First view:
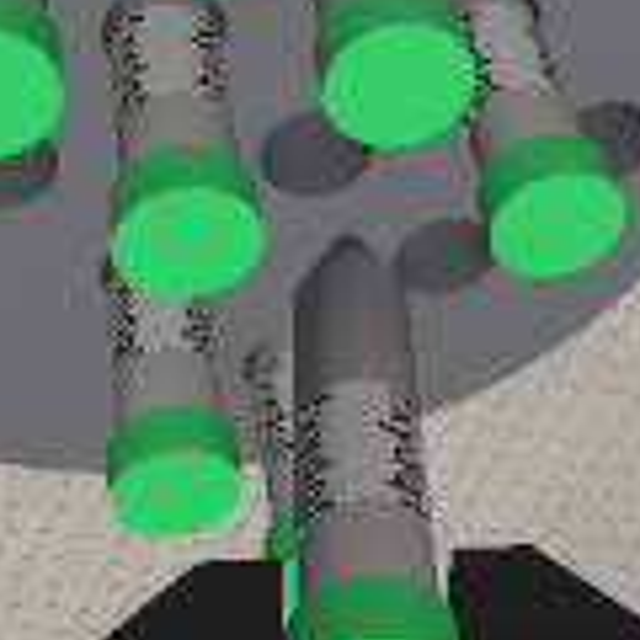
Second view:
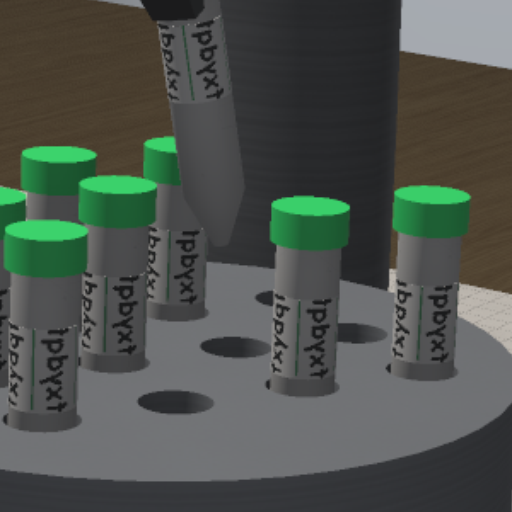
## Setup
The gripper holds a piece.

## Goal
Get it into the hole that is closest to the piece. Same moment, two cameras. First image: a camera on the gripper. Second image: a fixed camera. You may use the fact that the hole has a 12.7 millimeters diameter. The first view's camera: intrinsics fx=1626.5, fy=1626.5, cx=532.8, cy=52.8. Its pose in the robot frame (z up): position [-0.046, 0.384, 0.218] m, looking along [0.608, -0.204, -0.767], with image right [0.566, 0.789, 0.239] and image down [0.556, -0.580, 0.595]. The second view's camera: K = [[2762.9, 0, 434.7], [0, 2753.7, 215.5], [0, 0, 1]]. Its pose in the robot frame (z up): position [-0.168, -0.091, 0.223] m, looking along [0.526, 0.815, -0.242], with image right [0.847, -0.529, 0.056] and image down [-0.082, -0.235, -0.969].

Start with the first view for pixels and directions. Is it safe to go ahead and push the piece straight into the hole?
No. Tilt the piece's tail end 5° right and 9° to the far side, pivoting on its tip. Shift the piece 1.2 mm left and 3.4 mm to the far side. Then push it straight in.
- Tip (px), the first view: (347, 244)
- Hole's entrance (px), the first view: (316, 154)
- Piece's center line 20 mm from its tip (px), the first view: (354, 372)
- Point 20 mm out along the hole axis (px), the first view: (343, 280)
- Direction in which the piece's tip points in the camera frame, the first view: [-0.13, -0.48, 0.87]
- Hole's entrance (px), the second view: (236, 347)
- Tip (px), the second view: (221, 243)
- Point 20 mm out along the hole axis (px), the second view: (240, 238)
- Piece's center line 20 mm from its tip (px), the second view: (206, 136)
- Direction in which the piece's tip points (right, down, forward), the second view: [0.10, 0.94, 0.33]
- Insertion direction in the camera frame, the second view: [-0.06, 0.97, 0.24]
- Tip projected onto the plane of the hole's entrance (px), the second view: (217, 344)
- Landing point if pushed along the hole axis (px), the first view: (321, 129)
